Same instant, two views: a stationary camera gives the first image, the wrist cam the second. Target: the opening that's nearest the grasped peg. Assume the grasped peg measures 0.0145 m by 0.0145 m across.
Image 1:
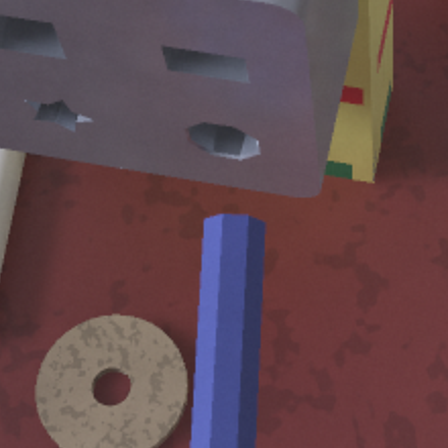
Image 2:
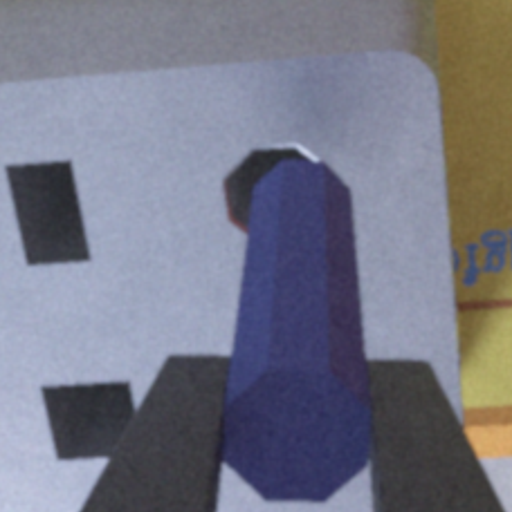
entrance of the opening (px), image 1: (222, 141)
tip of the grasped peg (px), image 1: (234, 224)
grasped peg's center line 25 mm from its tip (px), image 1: (229, 326)
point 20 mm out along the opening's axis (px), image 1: (203, 216)
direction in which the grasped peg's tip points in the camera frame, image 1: [0.02, -0.93, 0.37]
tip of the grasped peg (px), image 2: (302, 207)
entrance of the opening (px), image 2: (279, 196)
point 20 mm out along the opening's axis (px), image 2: (270, 253)
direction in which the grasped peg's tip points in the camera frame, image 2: [0.01, -0.34, 0.94]
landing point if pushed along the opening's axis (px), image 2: (308, 156)
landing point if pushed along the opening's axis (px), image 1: (251, 155)

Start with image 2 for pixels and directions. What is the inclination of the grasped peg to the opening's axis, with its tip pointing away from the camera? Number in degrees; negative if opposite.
10

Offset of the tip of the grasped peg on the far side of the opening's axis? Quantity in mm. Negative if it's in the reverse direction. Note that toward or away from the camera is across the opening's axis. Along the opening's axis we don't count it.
-7.7

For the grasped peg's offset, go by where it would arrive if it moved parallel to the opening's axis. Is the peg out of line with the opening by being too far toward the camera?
Yes

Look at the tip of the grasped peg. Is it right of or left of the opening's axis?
right

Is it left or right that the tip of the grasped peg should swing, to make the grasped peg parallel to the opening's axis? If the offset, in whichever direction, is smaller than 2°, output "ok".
ok
